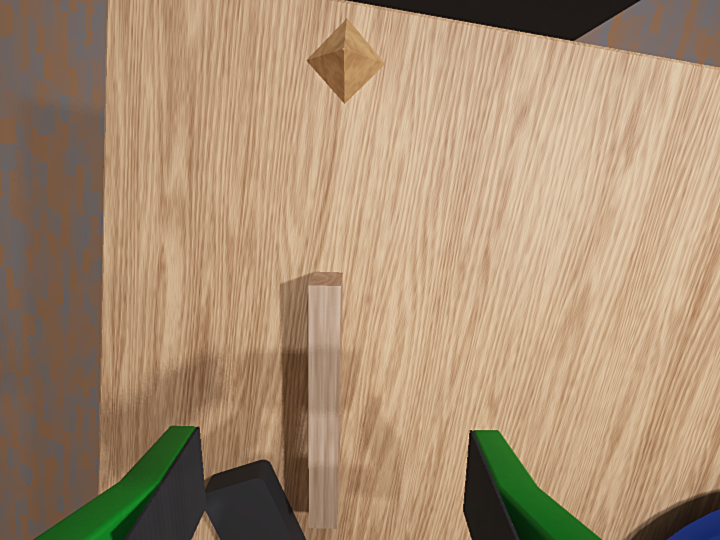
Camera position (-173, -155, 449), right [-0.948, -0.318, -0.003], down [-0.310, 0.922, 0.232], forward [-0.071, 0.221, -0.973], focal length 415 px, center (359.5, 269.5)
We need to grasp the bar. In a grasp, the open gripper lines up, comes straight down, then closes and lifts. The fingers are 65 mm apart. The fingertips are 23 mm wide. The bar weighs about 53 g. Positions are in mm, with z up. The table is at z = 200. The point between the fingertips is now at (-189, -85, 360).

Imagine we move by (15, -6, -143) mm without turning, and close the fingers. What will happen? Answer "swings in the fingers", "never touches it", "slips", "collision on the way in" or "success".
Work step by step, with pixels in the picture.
Open fingertips: (271, 279) and (384, 281)
Their height above the table: 18 mm
Way in: clear.
The fingers overlap it by 14 mm from their tips.
Width at the pads: 17 mm
Once gripped, the pads press on it head-on.
Weight: about 53 g
Center of mass: (325, 401), 75 mm horizontally from the middle of where it's gripped
The pads can hold that.
Answer: success
